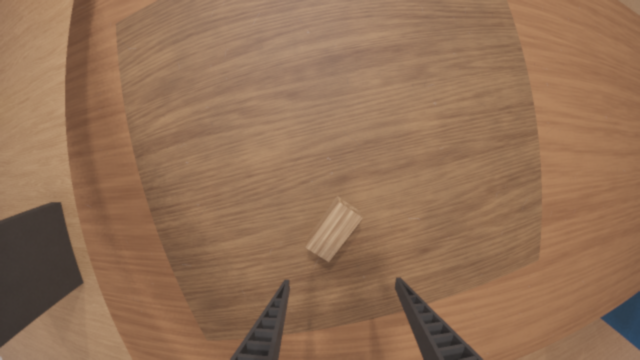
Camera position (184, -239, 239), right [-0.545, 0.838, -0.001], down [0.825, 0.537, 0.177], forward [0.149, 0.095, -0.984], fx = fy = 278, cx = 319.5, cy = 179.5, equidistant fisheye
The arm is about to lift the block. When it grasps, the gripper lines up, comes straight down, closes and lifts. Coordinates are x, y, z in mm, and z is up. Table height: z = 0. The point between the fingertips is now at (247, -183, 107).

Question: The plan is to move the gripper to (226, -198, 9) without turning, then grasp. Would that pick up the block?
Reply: No

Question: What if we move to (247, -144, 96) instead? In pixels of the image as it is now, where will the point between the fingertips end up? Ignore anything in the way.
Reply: (391, 302)

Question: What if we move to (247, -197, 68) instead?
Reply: (321, 245)
